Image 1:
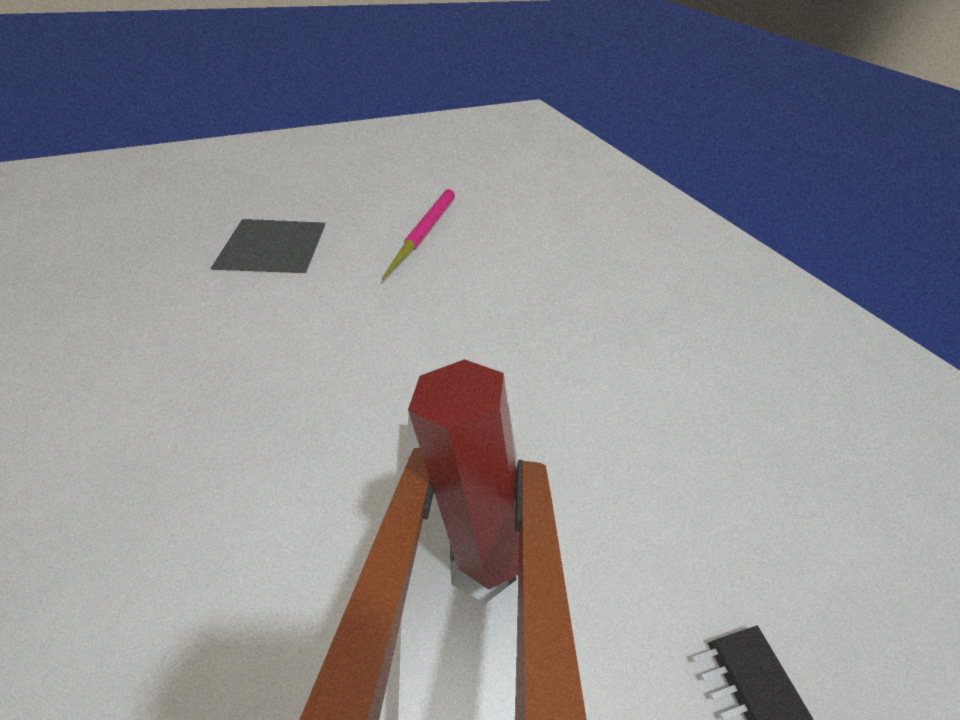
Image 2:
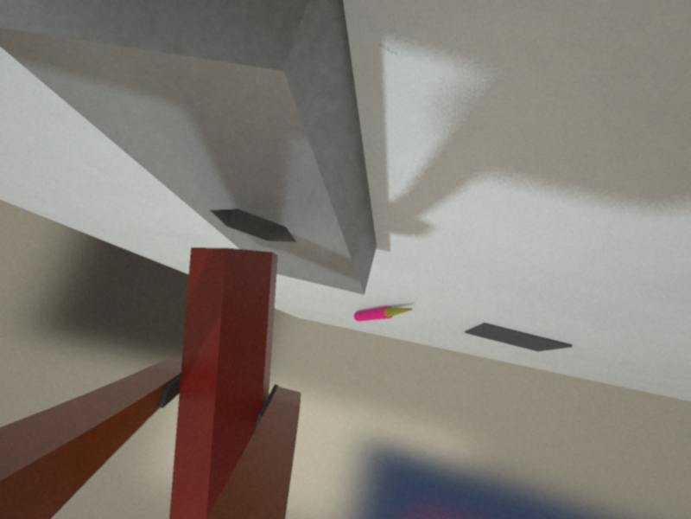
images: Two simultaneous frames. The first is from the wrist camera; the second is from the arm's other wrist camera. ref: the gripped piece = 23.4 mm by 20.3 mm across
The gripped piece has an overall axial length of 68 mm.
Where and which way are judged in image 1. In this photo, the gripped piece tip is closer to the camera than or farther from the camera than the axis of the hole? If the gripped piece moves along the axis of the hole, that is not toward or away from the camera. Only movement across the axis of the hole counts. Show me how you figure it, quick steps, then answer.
Image 1: leading end at (492, 552), hole at (482, 561)
Image 2: leading end at (236, 251), hole at (254, 226)
Let g be the gap along the axis, d the offset away from image 1's camera, and s the offset to the right in image 1
s ≈ 2.4 mm
In image 1 it looks 3.4 mm out along the axis: 0.3 g + 0.95 d - 0.02 s = 3.4
In image 2 it looks 7.7 mm out along the axis: 0.97 g + 0.25 d + 0.02 s = 7.7
Solving: g = 7.6 mm, d = 1.2 mm
Answer: Farther

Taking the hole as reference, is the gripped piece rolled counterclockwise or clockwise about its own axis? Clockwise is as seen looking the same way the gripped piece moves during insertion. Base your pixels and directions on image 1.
Clockwise

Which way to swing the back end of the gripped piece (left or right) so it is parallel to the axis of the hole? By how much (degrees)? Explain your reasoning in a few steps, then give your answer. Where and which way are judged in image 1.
Leading end at (492, 552)
50 mm back along its center line: (469, 446)
If it were straight, that would be at (510, 479)
The difference has a component of 48.4 px left
At about 4.15 px/mm, that's 48.4 / 4.15 = 11.7 mm
Its back end leans asin(11.7 / 50) = 14° that way, so its leading end points right
Answer: Right, 14°

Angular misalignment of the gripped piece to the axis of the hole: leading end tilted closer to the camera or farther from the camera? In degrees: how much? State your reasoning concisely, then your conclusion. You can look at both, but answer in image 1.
Leading end at (492, 552)
50 mm back along its center line: (469, 446)
If it were straight, that would be at (510, 479)
The difference has a component of 26.8 px farther from the camera
At about 3.72 px/mm, that's 26.8 / 3.72 = 7.2 mm
Its back end leans asin(7.2 / 50) = 8° that way, so its leading end points closer to the camera
Answer: Closer, 8°
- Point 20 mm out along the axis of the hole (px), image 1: (487, 540)
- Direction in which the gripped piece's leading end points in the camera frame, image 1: [0.13, 0.79, 0.60]
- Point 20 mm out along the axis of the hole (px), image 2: (230, 298)
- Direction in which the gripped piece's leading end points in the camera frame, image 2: [0.05, -1.00, 0.07]
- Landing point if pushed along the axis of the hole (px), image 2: (245, 225)
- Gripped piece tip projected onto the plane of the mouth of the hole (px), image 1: (490, 560)

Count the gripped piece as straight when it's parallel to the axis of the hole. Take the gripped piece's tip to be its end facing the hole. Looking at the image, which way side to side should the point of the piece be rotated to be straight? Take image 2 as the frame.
Right

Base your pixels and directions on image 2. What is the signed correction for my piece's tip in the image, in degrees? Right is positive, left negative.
14°
